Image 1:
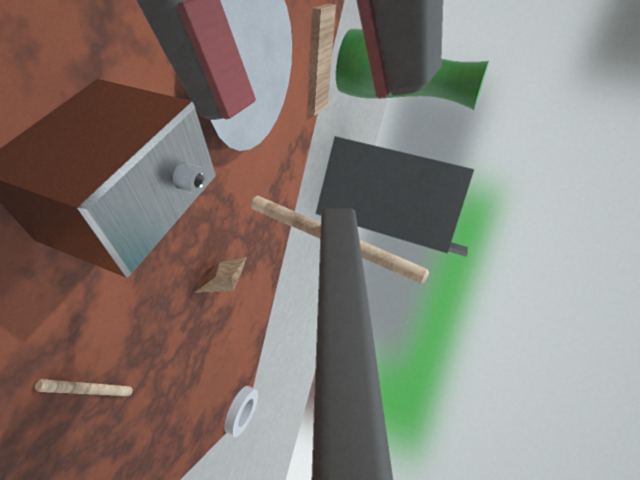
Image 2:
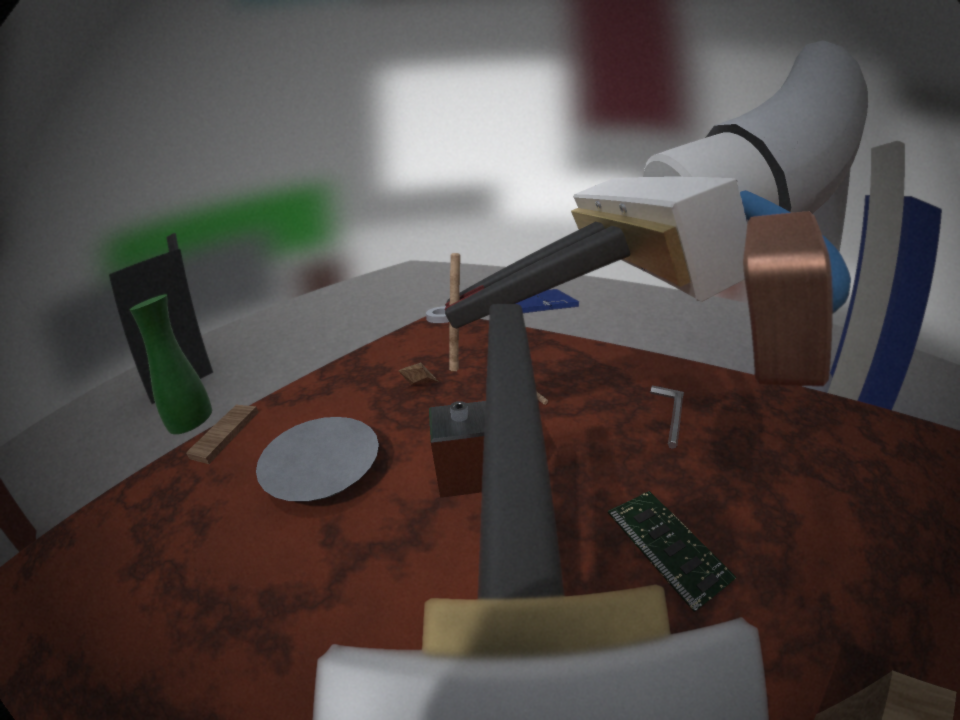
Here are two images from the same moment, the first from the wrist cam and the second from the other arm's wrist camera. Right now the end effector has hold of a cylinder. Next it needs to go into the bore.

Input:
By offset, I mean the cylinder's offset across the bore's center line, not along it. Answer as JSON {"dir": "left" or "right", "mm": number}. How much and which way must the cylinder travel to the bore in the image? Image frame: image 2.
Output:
{"dir": "right", "mm": 0.8}
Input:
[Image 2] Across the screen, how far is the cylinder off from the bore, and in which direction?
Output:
0.8 mm to the left
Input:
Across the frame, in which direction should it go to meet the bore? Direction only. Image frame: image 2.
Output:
right
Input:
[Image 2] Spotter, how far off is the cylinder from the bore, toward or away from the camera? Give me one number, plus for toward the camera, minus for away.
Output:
-3.1 mm
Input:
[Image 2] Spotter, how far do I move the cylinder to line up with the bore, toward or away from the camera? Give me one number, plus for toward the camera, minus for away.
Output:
+3.1 mm
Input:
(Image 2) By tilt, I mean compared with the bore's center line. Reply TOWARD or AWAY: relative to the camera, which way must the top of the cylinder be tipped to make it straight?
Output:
TOWARD
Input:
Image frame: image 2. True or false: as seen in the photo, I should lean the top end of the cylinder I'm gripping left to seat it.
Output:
True
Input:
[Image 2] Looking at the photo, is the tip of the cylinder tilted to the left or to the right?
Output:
To the left.
